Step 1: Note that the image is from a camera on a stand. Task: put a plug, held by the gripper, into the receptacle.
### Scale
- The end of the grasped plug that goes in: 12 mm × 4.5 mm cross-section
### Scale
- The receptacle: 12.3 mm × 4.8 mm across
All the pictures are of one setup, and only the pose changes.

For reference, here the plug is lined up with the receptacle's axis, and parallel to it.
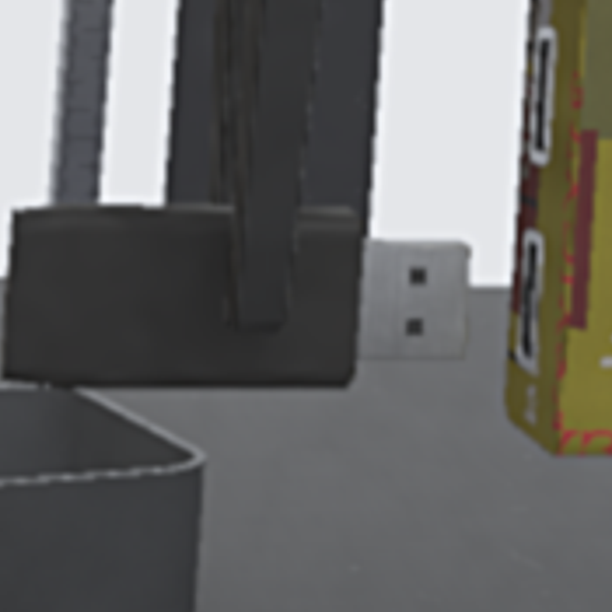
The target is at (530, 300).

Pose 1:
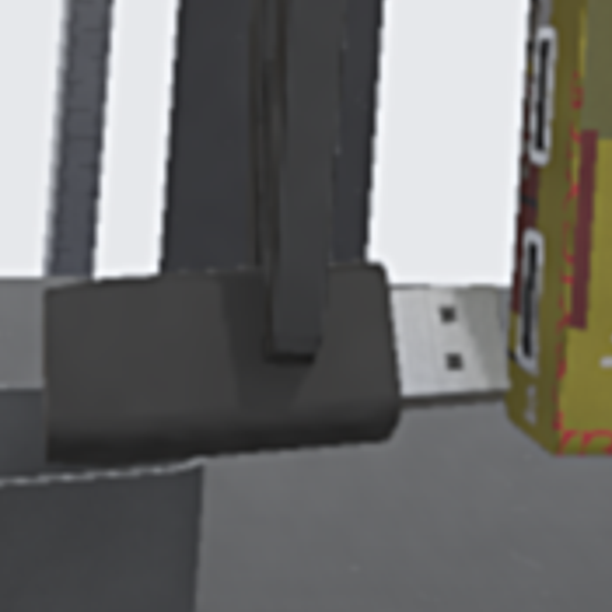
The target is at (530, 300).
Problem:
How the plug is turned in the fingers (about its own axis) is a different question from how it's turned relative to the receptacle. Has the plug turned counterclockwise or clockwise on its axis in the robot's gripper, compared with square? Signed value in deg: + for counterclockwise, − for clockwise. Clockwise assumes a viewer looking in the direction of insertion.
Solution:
8
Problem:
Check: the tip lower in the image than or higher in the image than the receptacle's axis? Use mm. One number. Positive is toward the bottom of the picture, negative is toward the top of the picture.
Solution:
4.5
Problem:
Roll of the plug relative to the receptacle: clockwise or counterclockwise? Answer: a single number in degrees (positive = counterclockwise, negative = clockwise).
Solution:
31
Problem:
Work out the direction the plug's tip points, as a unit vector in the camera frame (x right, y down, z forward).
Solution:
[0.95, 0.00, 0.30]

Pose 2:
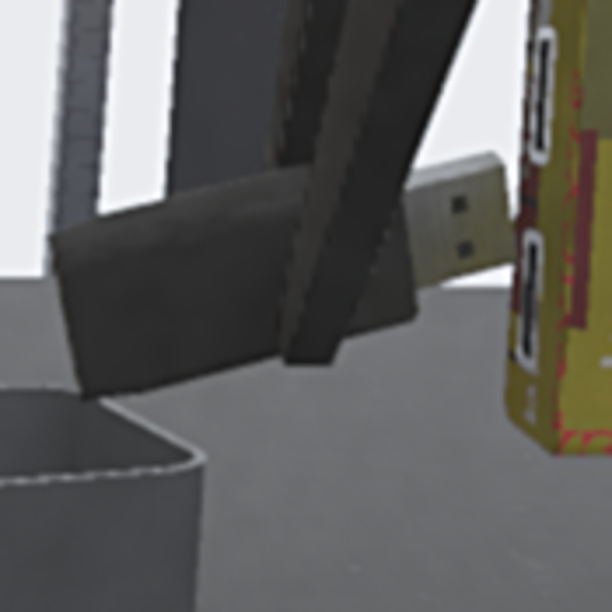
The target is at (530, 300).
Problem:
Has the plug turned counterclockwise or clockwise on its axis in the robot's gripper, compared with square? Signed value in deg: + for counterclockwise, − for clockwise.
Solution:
24
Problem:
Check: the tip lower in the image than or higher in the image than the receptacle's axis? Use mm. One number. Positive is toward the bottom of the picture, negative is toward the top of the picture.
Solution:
-9.9
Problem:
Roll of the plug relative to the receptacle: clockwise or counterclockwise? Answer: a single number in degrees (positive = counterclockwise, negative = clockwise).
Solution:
-15
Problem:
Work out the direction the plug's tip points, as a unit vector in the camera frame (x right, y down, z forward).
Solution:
[0.93, -0.19, 0.32]

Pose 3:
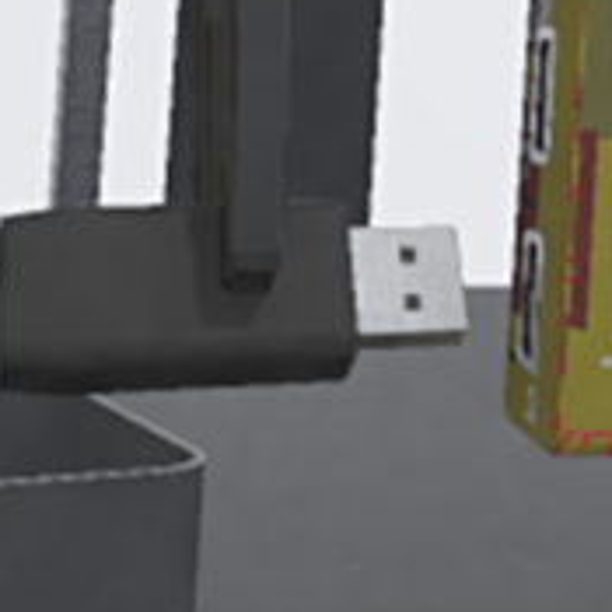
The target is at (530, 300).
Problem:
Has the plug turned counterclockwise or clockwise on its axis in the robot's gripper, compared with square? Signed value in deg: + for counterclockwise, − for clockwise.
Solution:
1
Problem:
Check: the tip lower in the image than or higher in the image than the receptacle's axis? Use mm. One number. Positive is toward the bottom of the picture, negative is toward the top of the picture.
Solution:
-1.5
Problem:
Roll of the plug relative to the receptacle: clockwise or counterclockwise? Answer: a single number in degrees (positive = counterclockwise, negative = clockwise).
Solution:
32
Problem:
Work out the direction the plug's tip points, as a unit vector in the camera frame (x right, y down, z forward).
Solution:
[0.95, 0.02, 0.31]

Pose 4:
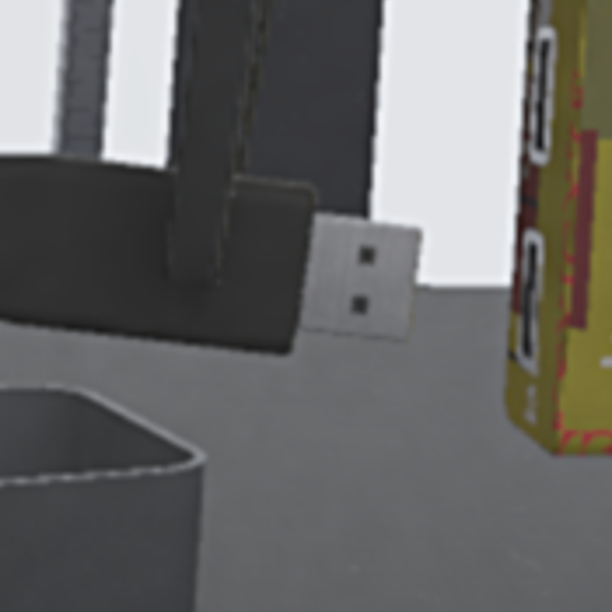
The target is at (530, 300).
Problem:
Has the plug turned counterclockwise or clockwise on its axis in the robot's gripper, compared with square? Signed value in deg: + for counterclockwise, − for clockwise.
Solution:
0
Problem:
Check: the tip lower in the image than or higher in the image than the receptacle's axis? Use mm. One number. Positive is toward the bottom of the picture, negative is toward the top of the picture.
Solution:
-1.5
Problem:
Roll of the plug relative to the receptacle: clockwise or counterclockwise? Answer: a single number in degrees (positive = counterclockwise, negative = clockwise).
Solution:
1
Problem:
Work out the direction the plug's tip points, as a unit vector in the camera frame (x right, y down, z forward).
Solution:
[0.98, 0.14, 0.11]

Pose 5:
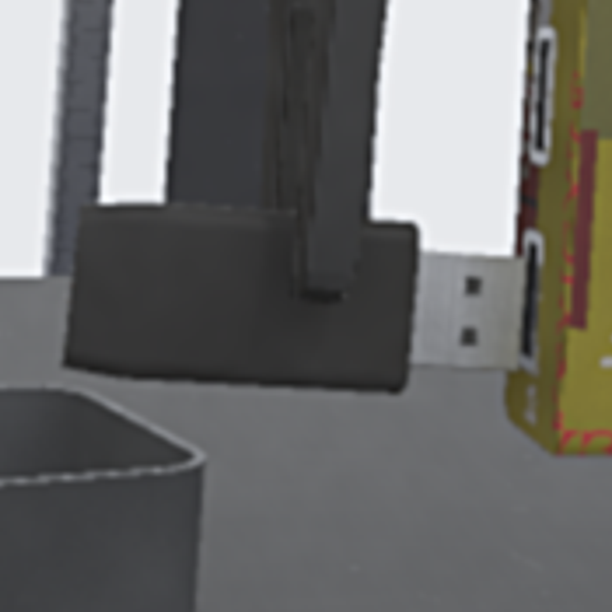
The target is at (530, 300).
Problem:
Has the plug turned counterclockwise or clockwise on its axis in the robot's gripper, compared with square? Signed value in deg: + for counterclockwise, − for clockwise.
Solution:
-17
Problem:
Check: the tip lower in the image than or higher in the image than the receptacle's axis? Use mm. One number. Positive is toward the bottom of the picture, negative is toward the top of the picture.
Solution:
1.5
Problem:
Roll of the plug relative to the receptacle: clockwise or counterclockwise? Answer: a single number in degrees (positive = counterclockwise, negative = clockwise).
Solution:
6
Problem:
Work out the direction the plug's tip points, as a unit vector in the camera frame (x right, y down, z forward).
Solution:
[0.96, 0.11, 0.24]

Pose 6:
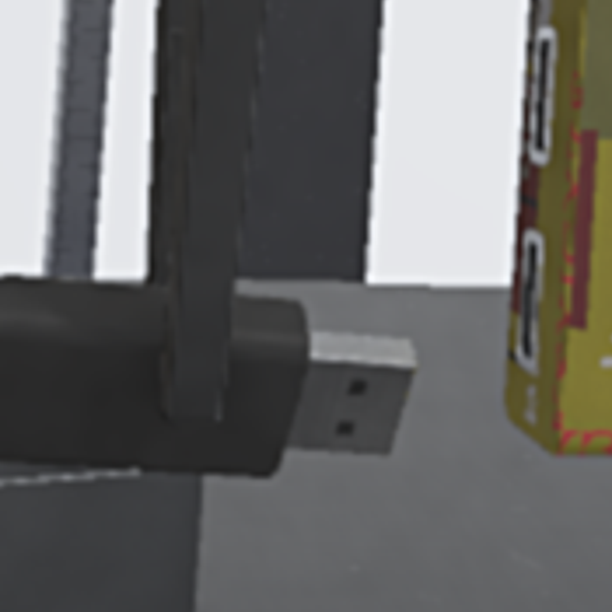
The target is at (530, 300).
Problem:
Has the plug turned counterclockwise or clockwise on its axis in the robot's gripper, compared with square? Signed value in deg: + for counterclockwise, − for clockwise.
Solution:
-27
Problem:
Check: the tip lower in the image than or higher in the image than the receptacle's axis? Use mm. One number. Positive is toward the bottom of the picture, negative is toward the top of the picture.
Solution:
10.3
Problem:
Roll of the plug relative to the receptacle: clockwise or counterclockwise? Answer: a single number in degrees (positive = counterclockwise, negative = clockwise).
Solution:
-27
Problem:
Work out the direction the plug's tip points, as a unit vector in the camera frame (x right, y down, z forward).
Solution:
[0.92, 0.16, 0.35]

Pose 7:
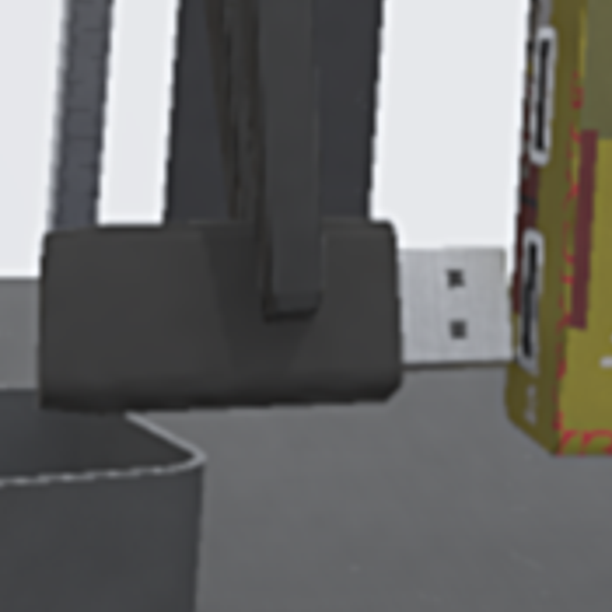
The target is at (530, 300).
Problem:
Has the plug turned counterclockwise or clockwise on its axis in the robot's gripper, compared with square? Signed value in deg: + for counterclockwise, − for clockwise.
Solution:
0
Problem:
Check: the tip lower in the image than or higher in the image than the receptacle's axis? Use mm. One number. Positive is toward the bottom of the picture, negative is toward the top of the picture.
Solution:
0.8
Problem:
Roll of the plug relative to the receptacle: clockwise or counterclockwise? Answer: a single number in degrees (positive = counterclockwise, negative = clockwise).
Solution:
21
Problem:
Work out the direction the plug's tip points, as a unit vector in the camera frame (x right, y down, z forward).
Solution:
[0.95, 0.03, 0.31]
